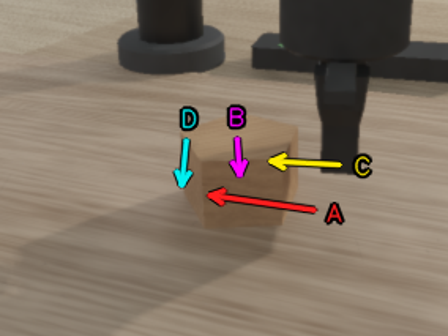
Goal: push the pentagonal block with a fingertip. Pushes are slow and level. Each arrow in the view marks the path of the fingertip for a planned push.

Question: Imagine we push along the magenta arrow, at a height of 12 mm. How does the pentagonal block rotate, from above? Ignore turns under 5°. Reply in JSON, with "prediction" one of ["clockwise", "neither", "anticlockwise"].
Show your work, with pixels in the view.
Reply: The push goes from [237, 138] to [239, 174].
In the view, it goes mostly down.
The center of mass is at [240, 169]. Projected to the push's height, it's at [241, 179].
The push's line passes through the center of mass.
Pushing down, through the center of mass, slides it with almost no turn.
Answer: {"prediction": "neither"}
